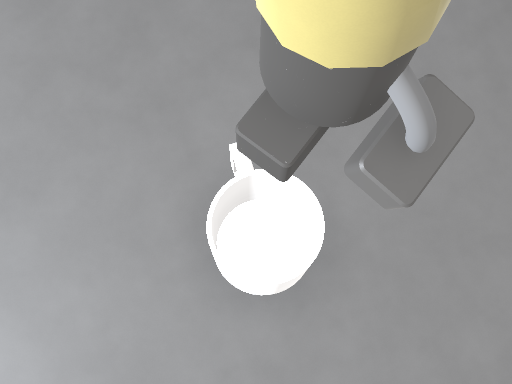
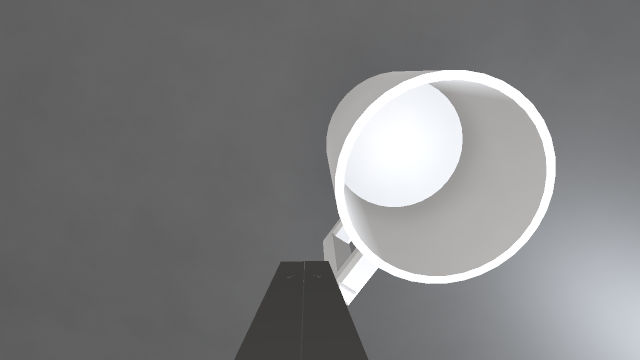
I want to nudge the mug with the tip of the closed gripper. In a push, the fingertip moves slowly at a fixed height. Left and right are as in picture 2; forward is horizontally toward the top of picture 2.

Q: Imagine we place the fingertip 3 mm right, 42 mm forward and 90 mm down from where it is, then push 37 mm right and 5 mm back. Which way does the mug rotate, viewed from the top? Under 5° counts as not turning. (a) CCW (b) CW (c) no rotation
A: b
